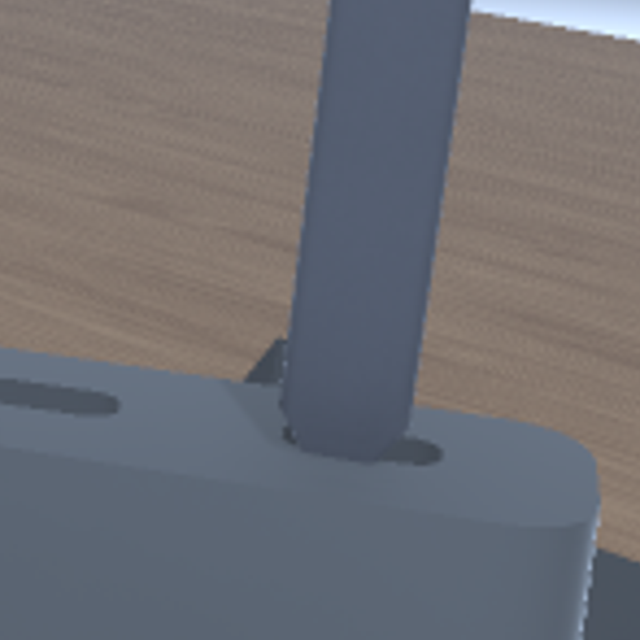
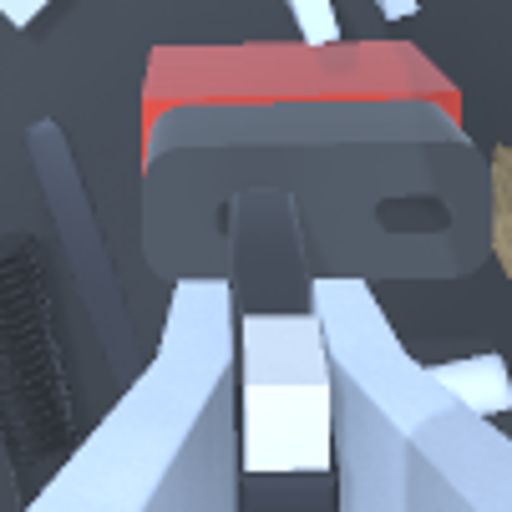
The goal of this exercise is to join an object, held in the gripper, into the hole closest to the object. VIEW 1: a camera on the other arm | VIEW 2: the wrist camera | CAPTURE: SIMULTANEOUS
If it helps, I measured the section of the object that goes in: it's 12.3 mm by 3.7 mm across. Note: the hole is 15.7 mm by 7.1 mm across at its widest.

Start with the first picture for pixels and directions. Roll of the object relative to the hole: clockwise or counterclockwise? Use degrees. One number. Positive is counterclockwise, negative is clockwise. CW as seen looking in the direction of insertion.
-1

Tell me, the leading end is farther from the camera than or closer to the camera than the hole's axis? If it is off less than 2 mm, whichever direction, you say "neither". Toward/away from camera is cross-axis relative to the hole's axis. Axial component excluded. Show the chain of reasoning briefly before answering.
The first picture: leading end at (338, 454), hole at (361, 443)
The second picture: leading end at (262, 196), hole at (253, 218)
Let g be the gap along the axis, d the offset away from the first picture's camera, and s the offset to the right in the first picture
s ≈ -2.0 mm
In the first picture it looks -1.3 mm out along the axis: 0.93 g + 0.36 d = -1.3
In the second picture it looks -3.7 mm out along the axis: 0.28 g + 0.96 d - 0.09 s = -3.7
Solving: g = 0.2 mm, d = -4.1 mm
Answer: closer

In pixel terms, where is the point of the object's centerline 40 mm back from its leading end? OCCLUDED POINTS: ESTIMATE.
(394, 43)

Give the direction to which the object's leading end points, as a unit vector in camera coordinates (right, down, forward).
[-0.07, 0.96, 0.27]

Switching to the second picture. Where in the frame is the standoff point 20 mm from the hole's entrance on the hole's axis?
(257, 250)

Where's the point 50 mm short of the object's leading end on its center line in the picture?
(269, 279)

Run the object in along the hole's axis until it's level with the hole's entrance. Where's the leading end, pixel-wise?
(262, 196)

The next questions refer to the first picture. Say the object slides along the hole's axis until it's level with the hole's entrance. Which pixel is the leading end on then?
(338, 456)
